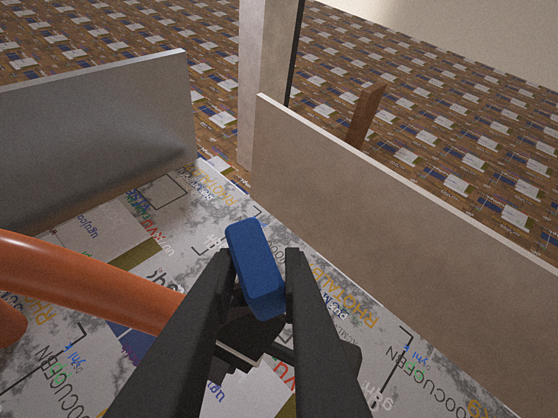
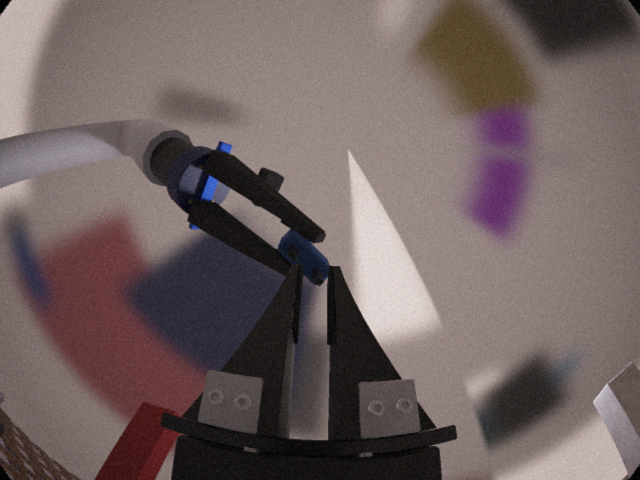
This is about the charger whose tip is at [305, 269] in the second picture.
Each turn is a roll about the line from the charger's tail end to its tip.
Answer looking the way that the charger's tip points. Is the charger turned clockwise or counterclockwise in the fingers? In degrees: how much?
counterclockwise, 21°
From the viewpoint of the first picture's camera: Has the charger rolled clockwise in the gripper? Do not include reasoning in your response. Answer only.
no
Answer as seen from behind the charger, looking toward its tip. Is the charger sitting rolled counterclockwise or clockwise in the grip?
counterclockwise
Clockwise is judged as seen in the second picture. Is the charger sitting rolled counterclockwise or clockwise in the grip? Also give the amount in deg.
clockwise, 21°
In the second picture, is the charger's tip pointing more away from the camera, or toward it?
toward
